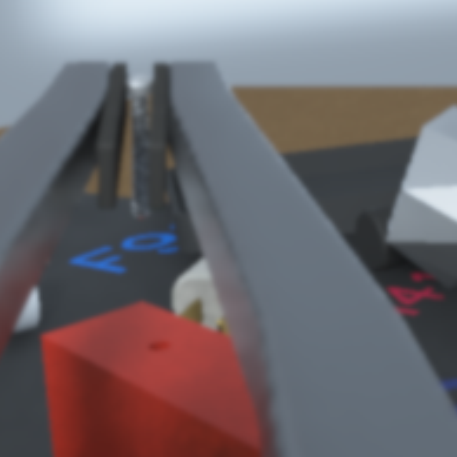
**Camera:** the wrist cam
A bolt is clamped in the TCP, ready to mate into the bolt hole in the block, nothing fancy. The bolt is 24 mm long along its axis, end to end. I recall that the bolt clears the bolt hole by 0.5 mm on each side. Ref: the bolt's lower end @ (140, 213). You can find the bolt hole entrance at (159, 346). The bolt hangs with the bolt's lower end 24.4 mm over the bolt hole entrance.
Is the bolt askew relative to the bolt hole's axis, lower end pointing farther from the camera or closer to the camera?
farther
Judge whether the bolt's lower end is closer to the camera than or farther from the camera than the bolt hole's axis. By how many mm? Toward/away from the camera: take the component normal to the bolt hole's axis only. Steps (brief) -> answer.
Lower end at (140, 213), bolt hole at (159, 346)
Gap along the axis ≈ 24.4 mm
Pushed straight in, it lands at (156, 358)
Its miss has a component of 11.7 px closer to the camera
Scale that way ≈ 2.18 px/mm
Offset = 11.7 / 2.18 = 5.4 mm
=> 5.4 mm closer
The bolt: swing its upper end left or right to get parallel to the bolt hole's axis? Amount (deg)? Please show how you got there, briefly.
Lower end at (140, 213)
20 mm back along its center line: (139, 102)
If it were straight, that would be at (128, 96)
The difference has a component of 10.7 px right
At about 5.93 px/mm, that's 10.7 / 5.93 = 1.8 mm
Its upper end leans asin(1.8 / 20) = 5° that way, so its lower end points left
=> 5° left
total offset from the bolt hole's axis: 5.4 mm
